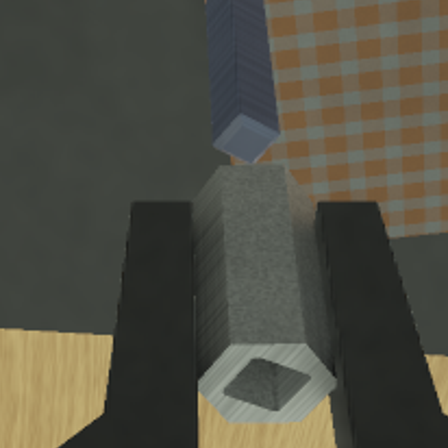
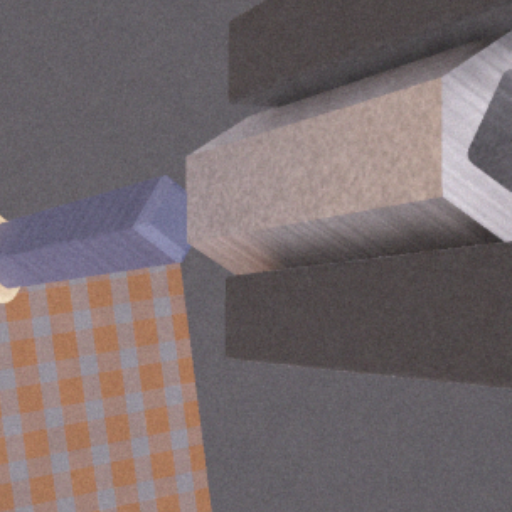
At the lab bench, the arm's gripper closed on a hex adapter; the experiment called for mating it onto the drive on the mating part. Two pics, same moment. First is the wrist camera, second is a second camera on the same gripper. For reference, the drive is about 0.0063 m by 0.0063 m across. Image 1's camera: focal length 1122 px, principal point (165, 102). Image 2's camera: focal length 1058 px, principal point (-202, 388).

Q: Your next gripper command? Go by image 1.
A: Roll the hex adapter 4 deg clockwise, as seen from its tail end. Then push it straight on.
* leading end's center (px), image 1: (251, 202)
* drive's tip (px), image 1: (246, 145)
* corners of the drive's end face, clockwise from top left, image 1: (241, 122), (276, 140), (251, 166), (217, 149)
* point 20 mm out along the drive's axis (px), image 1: (256, 263)
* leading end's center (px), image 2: (247, 201)
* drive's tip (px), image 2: (178, 217)
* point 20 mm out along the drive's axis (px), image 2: (332, 183)
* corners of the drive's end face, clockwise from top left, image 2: (171, 179), (211, 210), (185, 255), (144, 224)
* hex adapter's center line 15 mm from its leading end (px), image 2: (384, 170)
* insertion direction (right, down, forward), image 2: [-0.25, -0.02, 0.97]
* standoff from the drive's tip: 10 mm
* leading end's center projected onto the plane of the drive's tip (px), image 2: (177, 217)
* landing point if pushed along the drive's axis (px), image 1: (246, 145)
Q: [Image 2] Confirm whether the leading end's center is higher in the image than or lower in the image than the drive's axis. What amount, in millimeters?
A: 0 mm
